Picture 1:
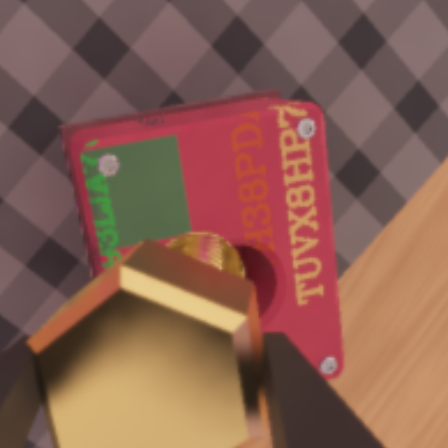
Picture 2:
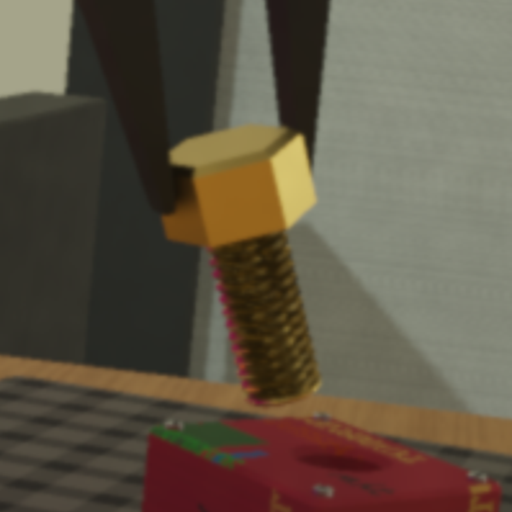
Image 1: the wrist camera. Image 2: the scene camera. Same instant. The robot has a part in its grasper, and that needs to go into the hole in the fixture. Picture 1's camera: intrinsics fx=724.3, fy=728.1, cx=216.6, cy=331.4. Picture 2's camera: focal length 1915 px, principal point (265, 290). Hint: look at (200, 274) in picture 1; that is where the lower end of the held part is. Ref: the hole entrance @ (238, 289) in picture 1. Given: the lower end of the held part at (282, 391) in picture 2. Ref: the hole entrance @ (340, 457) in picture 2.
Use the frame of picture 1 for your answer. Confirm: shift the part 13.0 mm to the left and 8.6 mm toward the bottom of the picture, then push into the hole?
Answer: Not yet. That move goes the wrong way. Swing the part's tail end 21° to the right, pivoting on its tip. Move the part 13.0 mm to the right and 8.6 mm toward the bottom of the picture. Then guide it straight in.
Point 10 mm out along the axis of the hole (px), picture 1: (250, 301)
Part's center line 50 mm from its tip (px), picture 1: (159, 360)
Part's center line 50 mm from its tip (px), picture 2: (236, 196)
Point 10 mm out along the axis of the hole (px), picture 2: (345, 417)
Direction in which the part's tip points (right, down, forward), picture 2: [0.22, 0.92, 0.32]
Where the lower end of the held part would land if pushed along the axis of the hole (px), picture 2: (276, 449)
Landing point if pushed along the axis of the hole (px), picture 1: (185, 258)
